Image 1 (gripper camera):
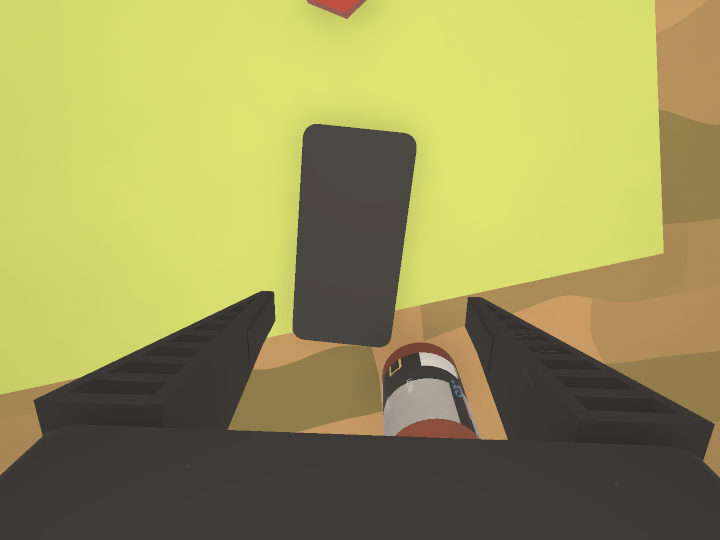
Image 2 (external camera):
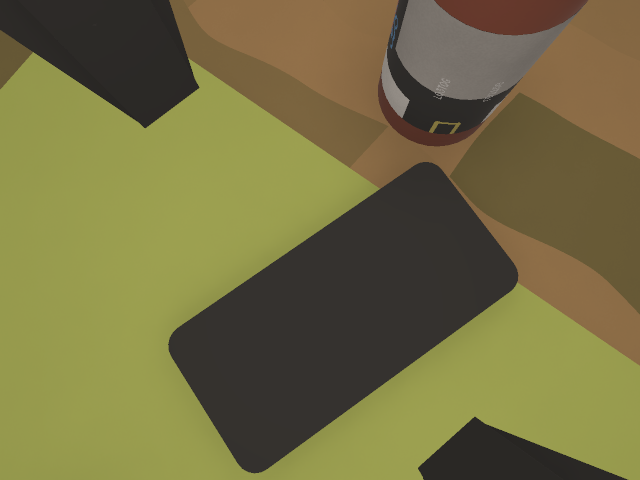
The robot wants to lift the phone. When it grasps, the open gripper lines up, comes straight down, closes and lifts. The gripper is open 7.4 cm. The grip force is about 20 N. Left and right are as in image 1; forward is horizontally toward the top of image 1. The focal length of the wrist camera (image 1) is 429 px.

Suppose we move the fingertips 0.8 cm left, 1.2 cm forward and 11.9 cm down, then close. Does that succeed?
No.
